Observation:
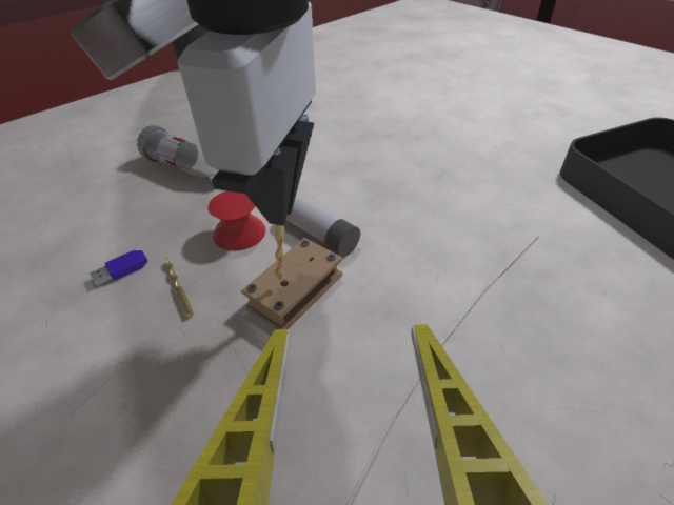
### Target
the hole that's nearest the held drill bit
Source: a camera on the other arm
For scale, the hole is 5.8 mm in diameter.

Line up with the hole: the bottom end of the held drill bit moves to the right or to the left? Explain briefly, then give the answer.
Leading end at (278, 277), hole at (284, 283)
Gap along the axis ≈ 8.3 mm
Pushed straight in, it lands at (280, 285)
Its miss has a component of 4.6 px to the left
Scale that way ≈ 1.5 px/mm
Offset = 4.6 / 1.5 = 3.1 mm
=> Right

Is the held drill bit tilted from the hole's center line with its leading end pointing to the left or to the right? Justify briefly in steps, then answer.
Leading end at (278, 277)
30 mm back along its center line: (279, 240)
If it were straight, that would be at (272, 244)
The difference has a component of 7.6 px to the right
At about 1.65 px/mm, that's 7.6 / 1.65 = 4.6 mm
Its top leans asin(4.6 / 30) = 9° that way, so its leading end points to the left
=> Left

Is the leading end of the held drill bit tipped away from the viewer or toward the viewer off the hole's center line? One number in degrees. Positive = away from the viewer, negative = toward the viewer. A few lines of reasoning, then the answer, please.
Leading end at (278, 277)
30 mm back along its center line: (279, 240)
If it were straight, that would be at (272, 244)
The difference has a component of 3.7 px away from the viewer
At about 1.09 px/mm, that's 3.7 / 1.09 = 3.4 mm
Its top leans asin(3.4 / 30) = 7° that way, so its leading end points toward the viewer
=> -7
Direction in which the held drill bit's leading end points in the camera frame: [-0.10, 0.80, 0.59]
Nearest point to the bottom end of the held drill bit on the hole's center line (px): (282, 275)
